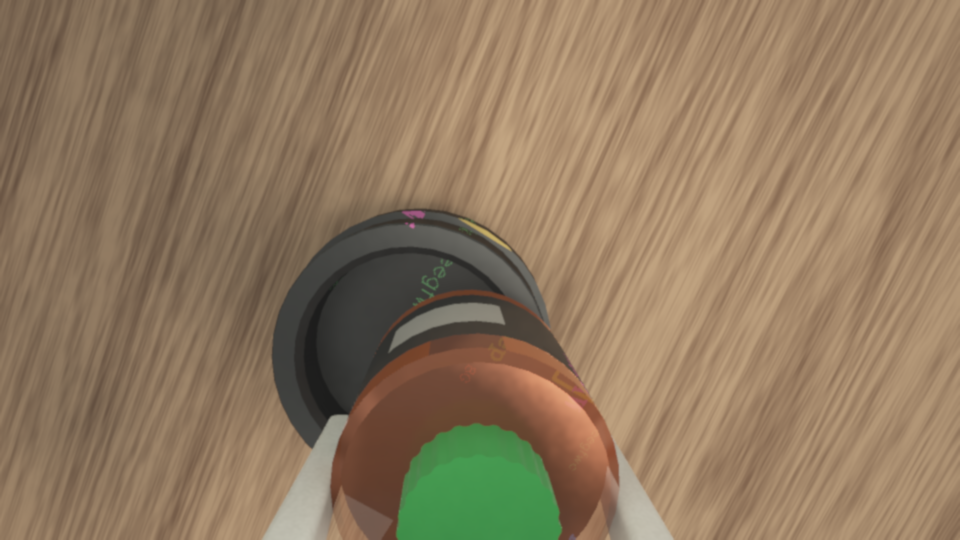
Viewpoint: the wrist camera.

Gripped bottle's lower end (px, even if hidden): (469, 384)
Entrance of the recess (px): (410, 362)
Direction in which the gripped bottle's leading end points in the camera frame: [-0.04, -0.16, 0.99]
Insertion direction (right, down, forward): [0.01, -0.16, 0.99]
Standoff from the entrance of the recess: 1.3 mm
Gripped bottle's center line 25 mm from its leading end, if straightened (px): (466, 422)
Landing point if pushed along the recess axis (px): (469, 383)
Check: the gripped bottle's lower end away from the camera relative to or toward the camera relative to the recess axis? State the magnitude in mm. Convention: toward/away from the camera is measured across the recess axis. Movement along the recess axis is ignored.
Away, 2.1 mm
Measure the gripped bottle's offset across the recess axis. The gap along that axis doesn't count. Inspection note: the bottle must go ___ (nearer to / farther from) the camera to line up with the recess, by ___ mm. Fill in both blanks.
Nearer to, 2.1 mm
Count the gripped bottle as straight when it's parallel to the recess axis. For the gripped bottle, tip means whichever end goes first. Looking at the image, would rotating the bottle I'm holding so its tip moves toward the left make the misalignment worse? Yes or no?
Yes
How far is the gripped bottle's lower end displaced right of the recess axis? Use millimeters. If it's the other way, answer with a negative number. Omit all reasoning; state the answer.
16.4
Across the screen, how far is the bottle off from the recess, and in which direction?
16.4 mm to the right
